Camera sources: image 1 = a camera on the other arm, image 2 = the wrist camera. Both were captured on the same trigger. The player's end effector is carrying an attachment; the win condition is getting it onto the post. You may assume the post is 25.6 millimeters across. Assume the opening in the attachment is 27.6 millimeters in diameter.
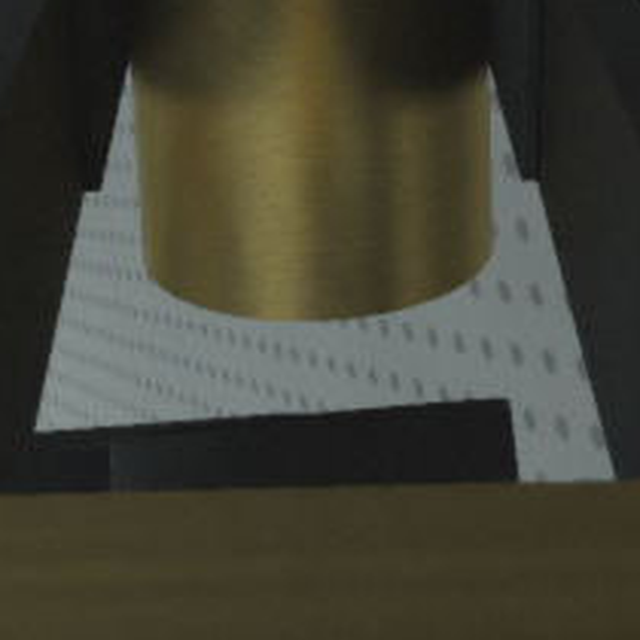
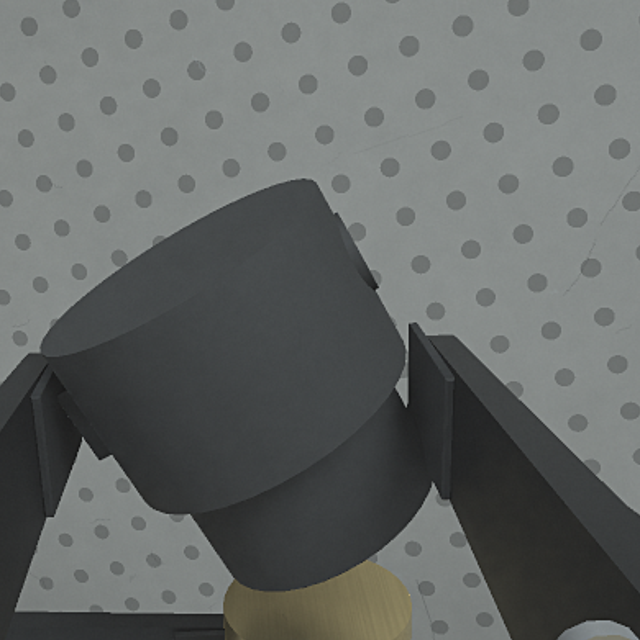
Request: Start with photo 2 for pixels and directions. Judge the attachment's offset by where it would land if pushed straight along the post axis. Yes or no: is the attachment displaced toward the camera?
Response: Yes

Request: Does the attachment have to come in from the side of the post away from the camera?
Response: No

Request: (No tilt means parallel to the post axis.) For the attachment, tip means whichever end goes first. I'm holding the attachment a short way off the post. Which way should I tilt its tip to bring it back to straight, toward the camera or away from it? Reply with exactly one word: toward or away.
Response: toward

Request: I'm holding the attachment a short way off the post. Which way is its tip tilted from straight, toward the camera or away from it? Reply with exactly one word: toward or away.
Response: away

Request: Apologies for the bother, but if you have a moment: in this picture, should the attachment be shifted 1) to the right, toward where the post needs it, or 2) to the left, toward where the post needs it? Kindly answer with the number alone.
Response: 2

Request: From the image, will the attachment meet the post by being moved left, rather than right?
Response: Yes

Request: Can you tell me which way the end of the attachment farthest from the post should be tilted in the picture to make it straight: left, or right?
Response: Right

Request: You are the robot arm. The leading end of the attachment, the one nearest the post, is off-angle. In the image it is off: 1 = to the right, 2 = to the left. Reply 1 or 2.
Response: 1
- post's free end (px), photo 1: (318, 243)
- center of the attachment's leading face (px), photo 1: (309, 417)
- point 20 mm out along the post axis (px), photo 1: (329, 491)
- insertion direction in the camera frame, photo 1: [-0.04, -0.98, -0.21]
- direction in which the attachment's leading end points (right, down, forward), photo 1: [-0.09, -0.96, 0.27]
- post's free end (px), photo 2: (316, 600)
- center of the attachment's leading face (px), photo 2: (328, 508)
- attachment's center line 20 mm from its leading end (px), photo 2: (252, 386)
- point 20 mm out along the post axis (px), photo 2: (314, 468)
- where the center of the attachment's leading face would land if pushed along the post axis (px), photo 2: (329, 604)
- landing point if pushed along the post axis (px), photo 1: (301, 236)

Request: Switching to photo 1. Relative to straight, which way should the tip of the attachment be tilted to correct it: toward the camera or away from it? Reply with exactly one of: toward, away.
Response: toward

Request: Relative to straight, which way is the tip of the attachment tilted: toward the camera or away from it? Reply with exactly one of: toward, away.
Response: away
